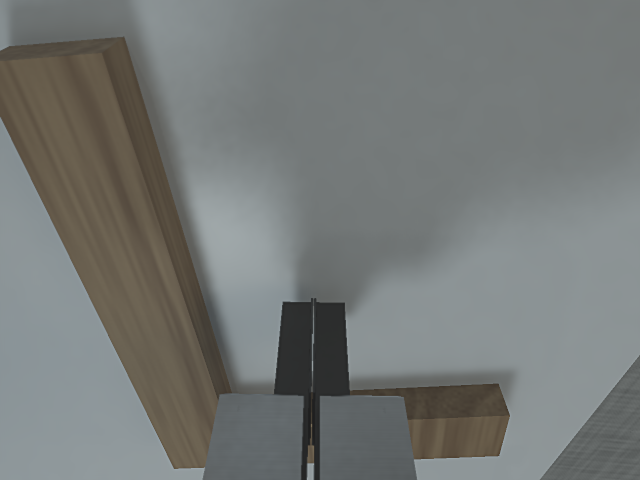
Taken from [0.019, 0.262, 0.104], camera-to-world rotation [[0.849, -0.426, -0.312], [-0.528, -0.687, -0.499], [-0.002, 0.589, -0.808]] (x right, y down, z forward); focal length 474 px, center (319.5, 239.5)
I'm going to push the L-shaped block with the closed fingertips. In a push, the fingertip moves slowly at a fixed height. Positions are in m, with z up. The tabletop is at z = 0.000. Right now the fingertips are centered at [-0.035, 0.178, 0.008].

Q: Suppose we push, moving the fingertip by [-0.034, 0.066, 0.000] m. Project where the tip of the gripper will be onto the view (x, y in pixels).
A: [46, 213]

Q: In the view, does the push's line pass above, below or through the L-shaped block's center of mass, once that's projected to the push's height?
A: Above it

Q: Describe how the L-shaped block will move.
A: It slides, and turns counterclockwise by about 15° (seen from above).
